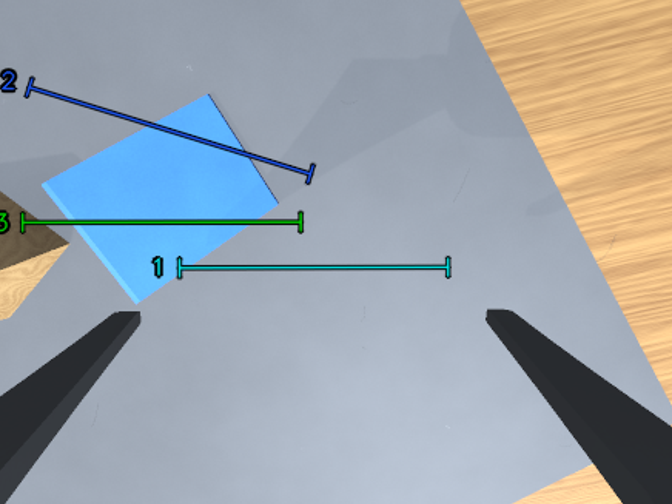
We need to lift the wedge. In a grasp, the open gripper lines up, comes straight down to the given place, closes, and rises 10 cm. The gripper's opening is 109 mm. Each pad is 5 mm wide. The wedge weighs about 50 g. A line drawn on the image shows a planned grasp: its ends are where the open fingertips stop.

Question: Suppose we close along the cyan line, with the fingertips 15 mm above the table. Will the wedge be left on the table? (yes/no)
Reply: yes
